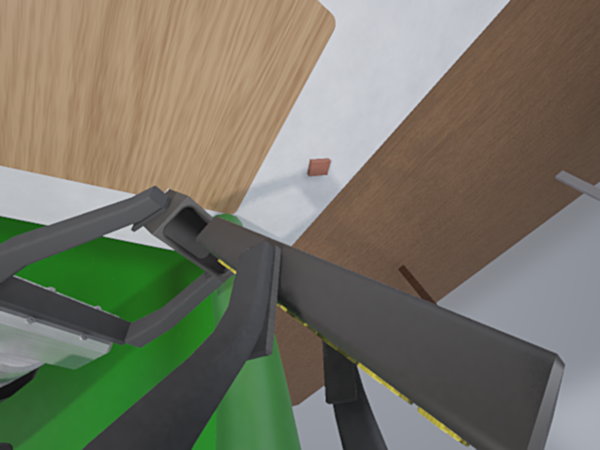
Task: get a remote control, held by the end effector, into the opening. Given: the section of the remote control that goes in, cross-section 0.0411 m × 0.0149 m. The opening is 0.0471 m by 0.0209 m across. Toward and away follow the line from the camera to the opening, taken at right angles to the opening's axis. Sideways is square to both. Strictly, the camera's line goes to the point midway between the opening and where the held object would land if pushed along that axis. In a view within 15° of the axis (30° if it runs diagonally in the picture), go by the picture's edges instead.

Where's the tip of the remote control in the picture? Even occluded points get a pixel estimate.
(236, 252)

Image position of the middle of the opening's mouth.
(208, 243)

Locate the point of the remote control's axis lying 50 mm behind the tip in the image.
(298, 289)

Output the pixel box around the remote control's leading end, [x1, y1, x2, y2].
[196, 216, 268, 282]

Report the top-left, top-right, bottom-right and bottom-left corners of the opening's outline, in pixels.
(189, 202), (245, 250), (224, 277), (160, 233)

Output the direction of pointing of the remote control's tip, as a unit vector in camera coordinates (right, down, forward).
[-0.62, -0.18, 0.76]

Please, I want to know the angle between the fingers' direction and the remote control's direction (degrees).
48 degrees

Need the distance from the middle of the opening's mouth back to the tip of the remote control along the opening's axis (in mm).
29.1 mm

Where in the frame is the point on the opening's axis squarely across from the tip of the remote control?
(232, 258)

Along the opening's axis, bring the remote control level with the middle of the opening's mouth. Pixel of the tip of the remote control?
(211, 237)

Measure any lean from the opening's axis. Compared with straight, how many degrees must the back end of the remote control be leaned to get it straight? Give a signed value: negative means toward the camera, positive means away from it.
+4°
